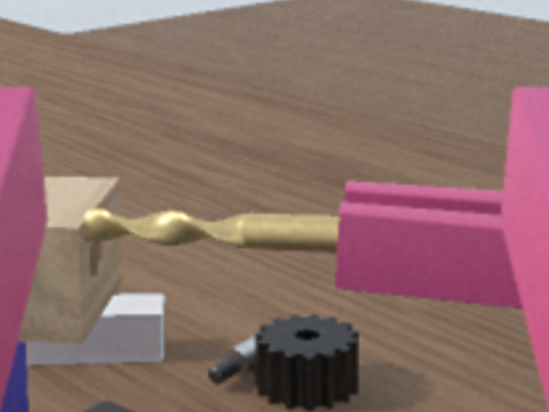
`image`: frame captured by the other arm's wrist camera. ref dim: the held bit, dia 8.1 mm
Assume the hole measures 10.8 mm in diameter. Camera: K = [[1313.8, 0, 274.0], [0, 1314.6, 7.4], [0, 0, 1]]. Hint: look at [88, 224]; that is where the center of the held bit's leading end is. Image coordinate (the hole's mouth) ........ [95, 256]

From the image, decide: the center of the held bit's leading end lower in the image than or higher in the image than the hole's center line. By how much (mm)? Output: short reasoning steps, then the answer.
Leading end at [88, 224], hole at [95, 256]
Gap along the axis ≈ 0.6 mm
Pushed straight in, it lands at [85, 224]
Its miss has a component of 31.2 px up in the image
Scale that way ≈ 4.19 px/mm
Offset = 31.2 / 4.19 = 7.4 mm
=> higher, 7.4 mm
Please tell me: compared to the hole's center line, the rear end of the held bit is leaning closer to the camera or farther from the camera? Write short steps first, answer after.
If it were straight, the held bit would be seen about 75° from end-on
It's seen about 62° from end-on
Its rear end leans 75 - 62 = 13° closer to the camera, so its leading end points farther from the camera
=> closer
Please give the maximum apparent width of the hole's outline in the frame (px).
44 px
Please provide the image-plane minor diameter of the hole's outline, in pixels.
11 px
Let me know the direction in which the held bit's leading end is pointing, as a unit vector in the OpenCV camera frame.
[-0.94, 0.02, 0.35]
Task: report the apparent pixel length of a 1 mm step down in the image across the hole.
4.1
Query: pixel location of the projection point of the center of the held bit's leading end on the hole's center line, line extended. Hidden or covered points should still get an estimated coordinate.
[97, 256]
